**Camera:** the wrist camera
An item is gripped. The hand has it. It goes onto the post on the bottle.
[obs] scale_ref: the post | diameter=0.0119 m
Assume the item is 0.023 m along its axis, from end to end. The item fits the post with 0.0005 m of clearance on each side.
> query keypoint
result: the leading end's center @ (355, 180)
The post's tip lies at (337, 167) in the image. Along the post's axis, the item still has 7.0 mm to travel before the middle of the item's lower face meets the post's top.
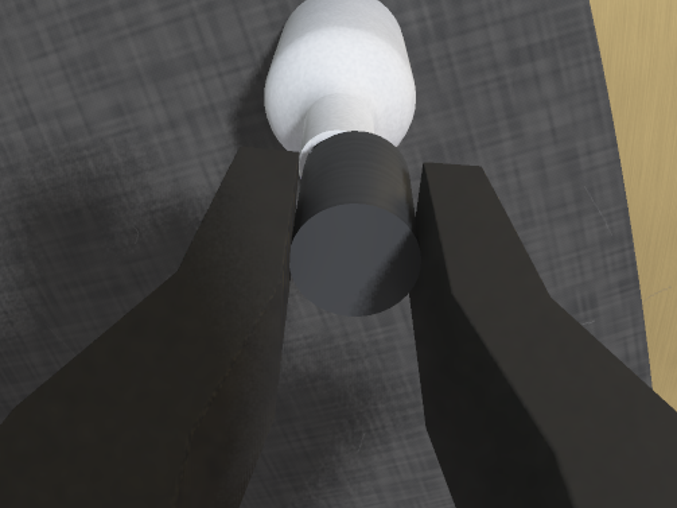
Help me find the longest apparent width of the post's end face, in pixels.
78

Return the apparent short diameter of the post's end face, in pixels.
71

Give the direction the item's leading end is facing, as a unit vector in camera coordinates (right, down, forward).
[0.00, -0.32, 0.95]

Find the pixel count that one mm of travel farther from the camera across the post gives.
6.0

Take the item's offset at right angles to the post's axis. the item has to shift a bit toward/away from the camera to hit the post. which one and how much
away, 1.1 mm

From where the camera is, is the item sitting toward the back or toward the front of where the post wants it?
front

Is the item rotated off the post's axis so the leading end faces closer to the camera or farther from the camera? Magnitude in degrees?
0.3° farther

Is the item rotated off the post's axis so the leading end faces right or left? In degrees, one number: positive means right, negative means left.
0.6
